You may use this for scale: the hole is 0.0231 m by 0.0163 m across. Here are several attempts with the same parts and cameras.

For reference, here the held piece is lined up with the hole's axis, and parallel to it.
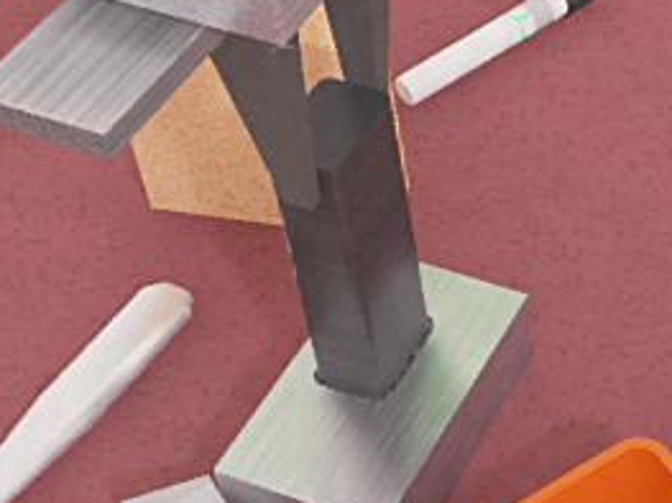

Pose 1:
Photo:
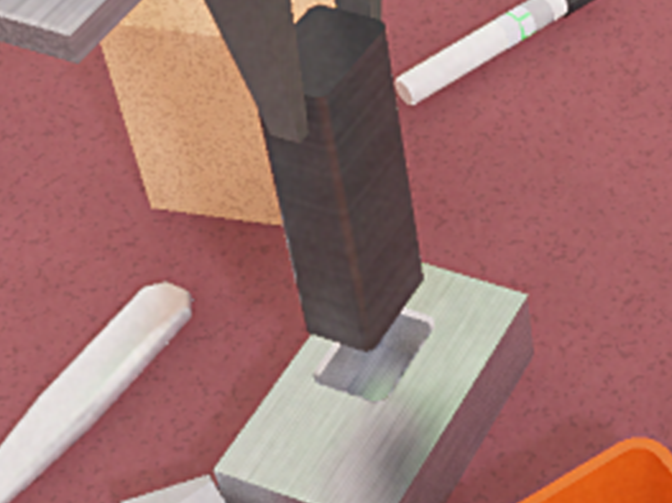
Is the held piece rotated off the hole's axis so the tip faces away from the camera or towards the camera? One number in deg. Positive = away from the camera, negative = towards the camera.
-1
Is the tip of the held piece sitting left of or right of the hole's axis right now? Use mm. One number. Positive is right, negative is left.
0.1
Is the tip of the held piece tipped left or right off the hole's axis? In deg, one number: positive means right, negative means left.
-1
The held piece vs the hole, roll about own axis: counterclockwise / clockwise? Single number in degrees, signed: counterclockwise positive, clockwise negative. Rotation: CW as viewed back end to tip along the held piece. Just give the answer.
0
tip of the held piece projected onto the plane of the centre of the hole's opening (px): (381, 379)

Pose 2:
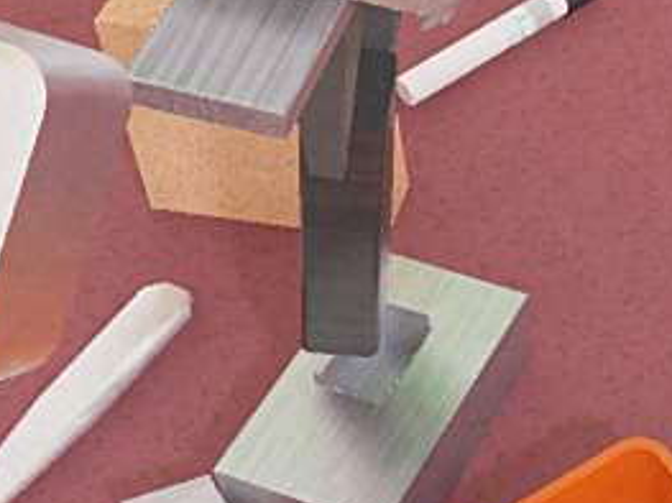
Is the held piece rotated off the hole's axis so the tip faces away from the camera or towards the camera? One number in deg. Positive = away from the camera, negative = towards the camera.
4
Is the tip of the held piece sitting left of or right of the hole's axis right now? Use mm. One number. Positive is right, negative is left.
-4.3
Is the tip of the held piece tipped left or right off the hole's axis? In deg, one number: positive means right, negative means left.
-8
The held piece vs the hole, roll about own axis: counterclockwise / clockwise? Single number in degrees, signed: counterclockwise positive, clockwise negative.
22
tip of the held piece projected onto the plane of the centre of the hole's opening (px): (351, 336)
